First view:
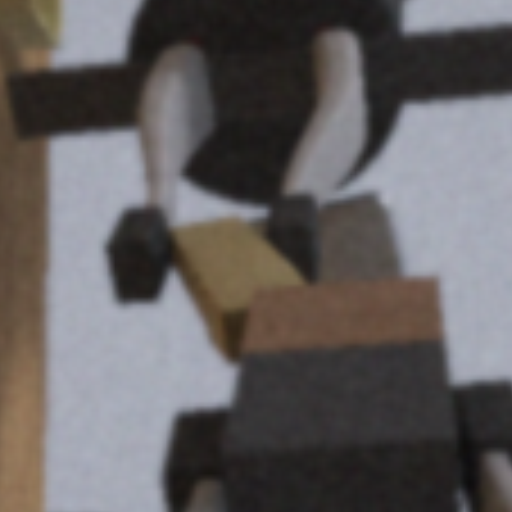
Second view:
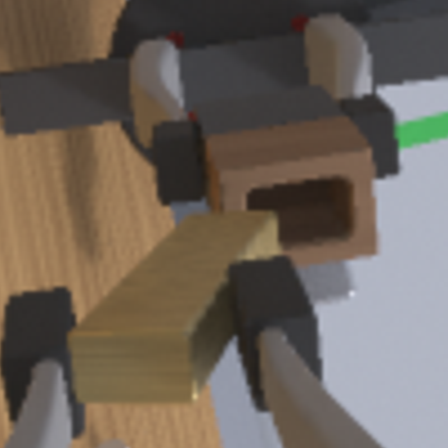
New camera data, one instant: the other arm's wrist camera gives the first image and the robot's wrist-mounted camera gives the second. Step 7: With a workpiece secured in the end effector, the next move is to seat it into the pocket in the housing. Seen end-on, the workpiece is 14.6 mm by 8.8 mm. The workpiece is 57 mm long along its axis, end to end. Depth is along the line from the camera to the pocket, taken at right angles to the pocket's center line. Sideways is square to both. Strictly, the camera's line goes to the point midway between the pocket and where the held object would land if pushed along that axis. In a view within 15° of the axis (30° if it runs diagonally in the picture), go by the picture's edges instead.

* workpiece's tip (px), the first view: (271, 329)
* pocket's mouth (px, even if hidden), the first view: (351, 342)
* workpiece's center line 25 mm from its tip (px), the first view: (238, 285)
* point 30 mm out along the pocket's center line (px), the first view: (354, 249)
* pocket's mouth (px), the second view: (299, 213)
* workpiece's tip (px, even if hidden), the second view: (232, 237)
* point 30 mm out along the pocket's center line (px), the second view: (341, 295)
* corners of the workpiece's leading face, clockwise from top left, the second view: (188, 215), (273, 211), (278, 260), (193, 263)
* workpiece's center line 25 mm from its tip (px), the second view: (196, 284)
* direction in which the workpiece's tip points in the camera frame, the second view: [0.31, -0.20, 0.93]
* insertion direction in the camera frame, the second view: [-0.03, -0.34, 0.94]
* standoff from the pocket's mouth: 0.4 cm
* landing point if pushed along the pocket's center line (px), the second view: (229, 228)
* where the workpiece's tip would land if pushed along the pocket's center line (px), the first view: (269, 342)
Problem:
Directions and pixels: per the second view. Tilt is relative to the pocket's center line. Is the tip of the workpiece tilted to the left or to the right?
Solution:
The tip is tilted to the right.
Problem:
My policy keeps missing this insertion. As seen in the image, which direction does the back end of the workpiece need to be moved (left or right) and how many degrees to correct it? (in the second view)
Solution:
Right, 15 degrees
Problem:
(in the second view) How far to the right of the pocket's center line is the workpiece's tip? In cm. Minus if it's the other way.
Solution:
-1.1
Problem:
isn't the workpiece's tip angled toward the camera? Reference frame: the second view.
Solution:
no
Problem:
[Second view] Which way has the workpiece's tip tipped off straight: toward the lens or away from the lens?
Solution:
Away from the lens, by 15°.
